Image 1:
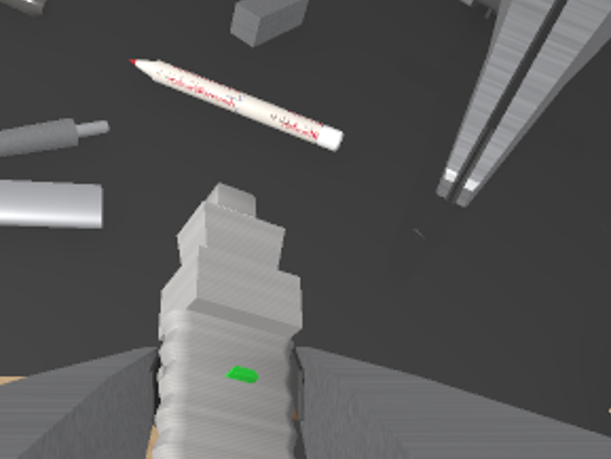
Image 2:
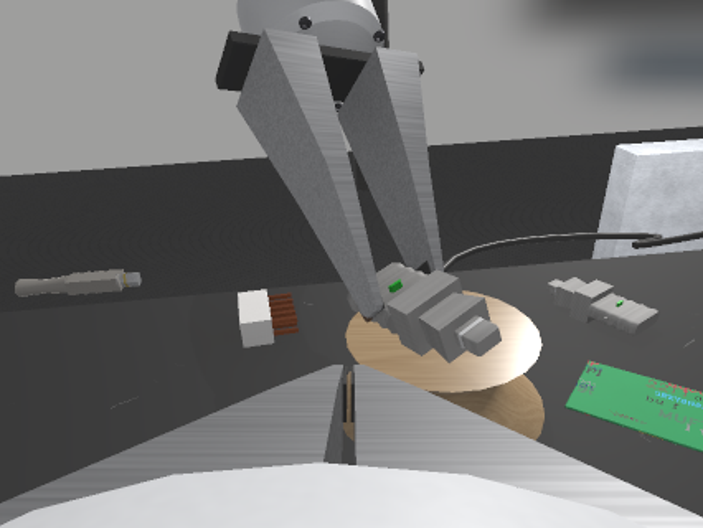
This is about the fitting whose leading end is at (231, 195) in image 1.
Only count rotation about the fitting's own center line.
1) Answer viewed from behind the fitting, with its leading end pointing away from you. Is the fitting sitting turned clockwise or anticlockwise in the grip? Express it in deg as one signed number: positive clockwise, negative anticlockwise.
+27.7
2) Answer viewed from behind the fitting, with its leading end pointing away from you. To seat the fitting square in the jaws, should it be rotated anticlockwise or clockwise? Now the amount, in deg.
anticlockwise, 27.7 degrees
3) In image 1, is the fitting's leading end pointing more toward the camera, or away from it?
away
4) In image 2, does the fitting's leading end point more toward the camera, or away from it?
toward
